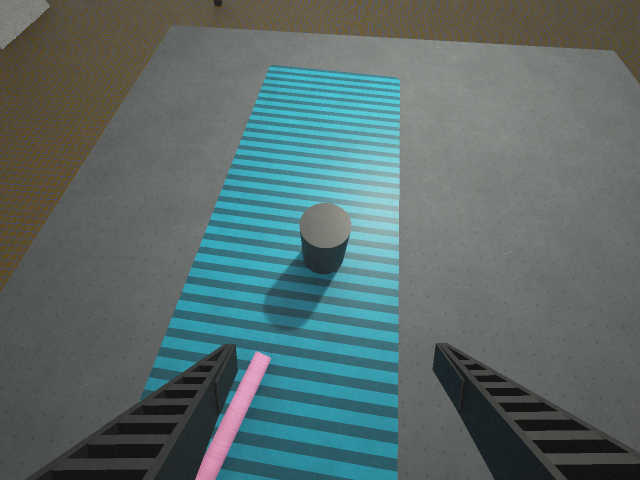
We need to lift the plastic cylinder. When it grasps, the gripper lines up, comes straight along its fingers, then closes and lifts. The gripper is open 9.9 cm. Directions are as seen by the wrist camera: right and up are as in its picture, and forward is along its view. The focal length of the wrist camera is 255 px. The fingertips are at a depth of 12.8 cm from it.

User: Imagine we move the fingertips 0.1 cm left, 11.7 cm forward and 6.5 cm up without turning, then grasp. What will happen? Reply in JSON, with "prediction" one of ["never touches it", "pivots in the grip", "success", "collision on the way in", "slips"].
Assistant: {"prediction": "success"}

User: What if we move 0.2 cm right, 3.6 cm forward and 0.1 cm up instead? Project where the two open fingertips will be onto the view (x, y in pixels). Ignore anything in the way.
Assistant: (258, 329) and (412, 329)

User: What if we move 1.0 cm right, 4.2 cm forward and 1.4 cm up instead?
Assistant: (273, 307) and (421, 307)

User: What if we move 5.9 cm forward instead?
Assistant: (263, 320) and (398, 319)

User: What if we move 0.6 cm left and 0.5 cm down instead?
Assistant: (225, 366) and (422, 365)

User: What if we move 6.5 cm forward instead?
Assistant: (264, 317) and (395, 317)

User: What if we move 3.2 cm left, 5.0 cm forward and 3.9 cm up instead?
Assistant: (214, 267) and (356, 267)

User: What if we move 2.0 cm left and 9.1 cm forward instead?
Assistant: (248, 308) and (363, 308)
